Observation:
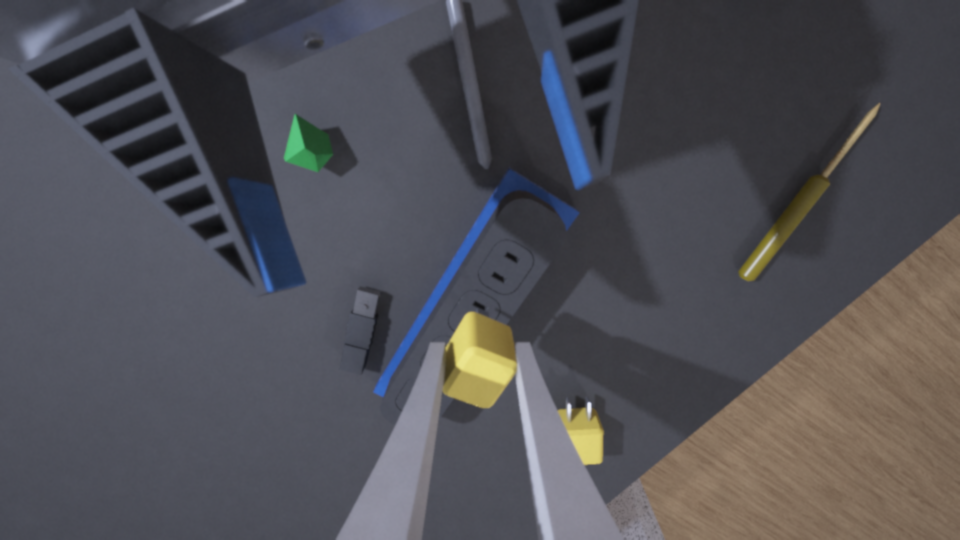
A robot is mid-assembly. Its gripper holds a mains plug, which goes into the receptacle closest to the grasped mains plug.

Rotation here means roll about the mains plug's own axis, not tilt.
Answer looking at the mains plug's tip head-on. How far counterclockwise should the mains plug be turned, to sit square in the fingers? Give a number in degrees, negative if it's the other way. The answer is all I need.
-28
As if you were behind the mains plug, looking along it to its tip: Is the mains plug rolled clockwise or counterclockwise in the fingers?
clockwise
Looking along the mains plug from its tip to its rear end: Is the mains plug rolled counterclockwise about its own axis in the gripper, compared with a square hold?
yes
